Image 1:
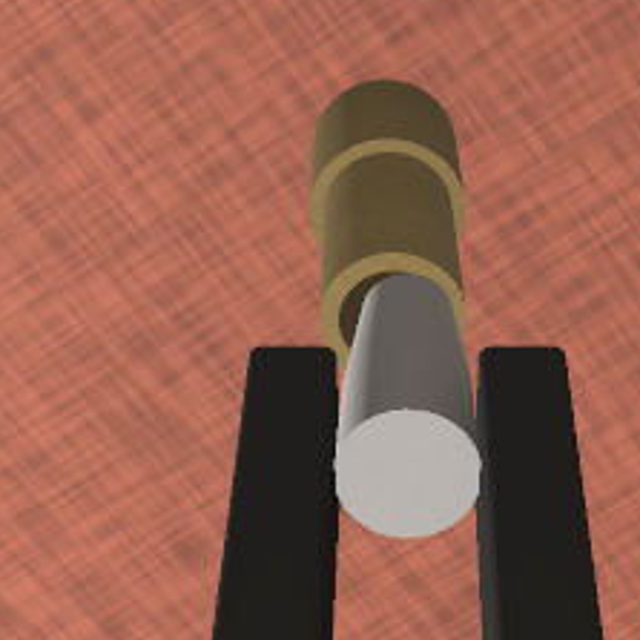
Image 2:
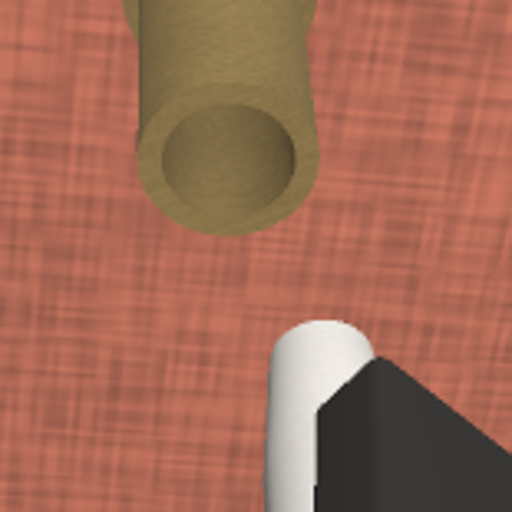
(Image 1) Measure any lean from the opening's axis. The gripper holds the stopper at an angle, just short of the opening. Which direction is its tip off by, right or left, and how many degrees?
Right, 2 degrees
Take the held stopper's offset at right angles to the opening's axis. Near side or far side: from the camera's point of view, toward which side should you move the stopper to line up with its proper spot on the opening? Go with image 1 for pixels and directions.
Far side
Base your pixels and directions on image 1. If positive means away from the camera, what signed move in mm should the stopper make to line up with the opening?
+12.0 mm
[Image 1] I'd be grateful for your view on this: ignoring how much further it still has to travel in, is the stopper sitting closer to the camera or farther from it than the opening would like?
closer
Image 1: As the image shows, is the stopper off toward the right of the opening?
Yes
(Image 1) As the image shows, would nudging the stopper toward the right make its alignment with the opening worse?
Yes
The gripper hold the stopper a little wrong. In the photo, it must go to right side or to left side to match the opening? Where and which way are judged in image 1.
Left side
